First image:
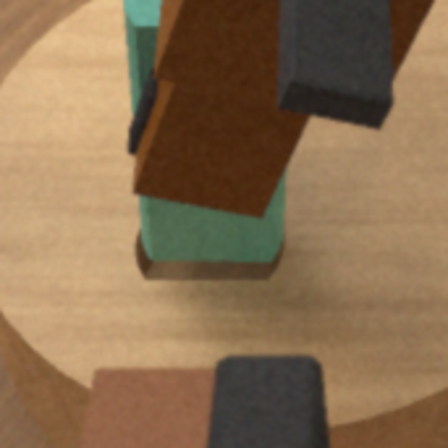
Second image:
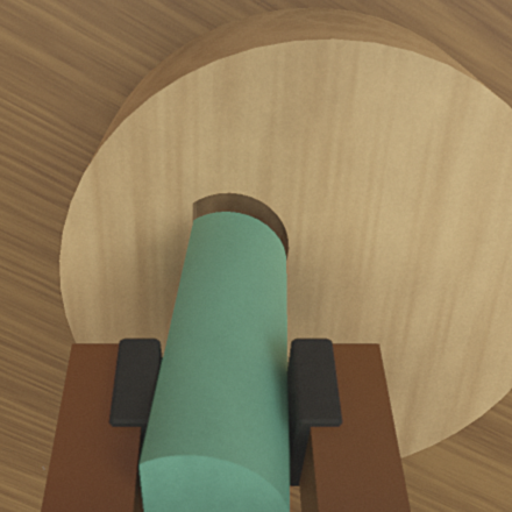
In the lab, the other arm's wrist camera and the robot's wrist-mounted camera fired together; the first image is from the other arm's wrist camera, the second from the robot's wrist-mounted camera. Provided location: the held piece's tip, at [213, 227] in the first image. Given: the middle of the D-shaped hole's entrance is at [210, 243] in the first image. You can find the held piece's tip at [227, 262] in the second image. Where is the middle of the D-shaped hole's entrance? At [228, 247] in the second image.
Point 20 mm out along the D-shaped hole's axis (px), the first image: [202, 178]
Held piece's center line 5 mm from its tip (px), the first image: [212, 212]
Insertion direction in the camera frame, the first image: [-0.04, 0.67, 0.74]
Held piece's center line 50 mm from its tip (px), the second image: [207, 429]
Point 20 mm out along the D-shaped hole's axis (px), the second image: [226, 294]
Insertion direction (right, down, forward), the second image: [0.02, -0.47, 0.88]
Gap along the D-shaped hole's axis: 5.4 mm
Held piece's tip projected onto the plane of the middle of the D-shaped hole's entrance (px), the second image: [228, 251]
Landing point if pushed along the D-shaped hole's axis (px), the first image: [214, 244]

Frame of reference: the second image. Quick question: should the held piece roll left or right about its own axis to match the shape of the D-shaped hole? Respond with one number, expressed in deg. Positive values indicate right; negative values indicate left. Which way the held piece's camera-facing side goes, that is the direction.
1.0

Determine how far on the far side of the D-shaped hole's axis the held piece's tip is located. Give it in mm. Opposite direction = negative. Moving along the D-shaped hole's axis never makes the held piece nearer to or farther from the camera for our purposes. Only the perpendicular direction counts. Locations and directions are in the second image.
0.9

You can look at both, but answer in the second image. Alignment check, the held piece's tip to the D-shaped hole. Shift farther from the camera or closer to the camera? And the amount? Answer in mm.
Closer, 0.9 mm

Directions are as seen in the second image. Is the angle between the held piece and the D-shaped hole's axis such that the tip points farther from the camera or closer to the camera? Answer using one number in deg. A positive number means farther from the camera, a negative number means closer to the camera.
-3.5

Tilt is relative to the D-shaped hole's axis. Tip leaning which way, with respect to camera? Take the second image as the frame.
Toward the camera.

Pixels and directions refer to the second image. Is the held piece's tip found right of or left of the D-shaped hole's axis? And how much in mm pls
0.0 mm

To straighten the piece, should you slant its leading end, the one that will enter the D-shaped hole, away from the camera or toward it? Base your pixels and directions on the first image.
toward

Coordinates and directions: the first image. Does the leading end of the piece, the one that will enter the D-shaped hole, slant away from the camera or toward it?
away
